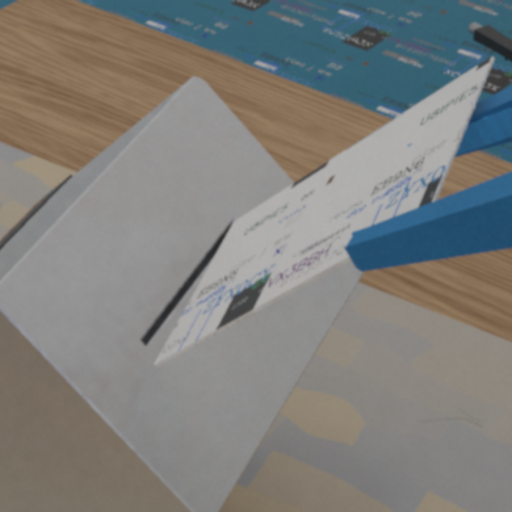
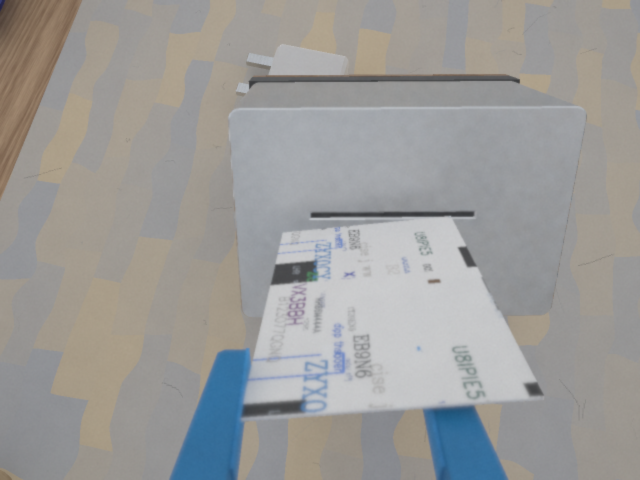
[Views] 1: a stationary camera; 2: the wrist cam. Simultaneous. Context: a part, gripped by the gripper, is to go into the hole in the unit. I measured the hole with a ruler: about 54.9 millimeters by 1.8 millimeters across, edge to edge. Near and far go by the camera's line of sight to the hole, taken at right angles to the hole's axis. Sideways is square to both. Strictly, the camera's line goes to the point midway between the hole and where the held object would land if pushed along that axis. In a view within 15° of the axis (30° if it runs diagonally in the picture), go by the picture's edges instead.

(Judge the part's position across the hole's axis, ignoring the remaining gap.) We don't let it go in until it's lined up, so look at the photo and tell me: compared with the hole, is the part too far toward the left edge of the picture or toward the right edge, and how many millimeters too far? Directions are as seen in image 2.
Toward the left edge, 9 mm
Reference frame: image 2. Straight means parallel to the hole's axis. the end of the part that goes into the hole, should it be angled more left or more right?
left
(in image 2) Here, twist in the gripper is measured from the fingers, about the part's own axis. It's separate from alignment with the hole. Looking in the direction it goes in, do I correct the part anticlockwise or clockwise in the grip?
clockwise
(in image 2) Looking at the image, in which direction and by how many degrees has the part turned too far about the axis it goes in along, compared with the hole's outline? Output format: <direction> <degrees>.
counterclockwise 7
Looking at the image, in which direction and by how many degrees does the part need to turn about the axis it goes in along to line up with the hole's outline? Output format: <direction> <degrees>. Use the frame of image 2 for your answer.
clockwise 7
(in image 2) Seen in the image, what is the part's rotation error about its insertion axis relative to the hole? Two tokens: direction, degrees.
anticlockwise 7
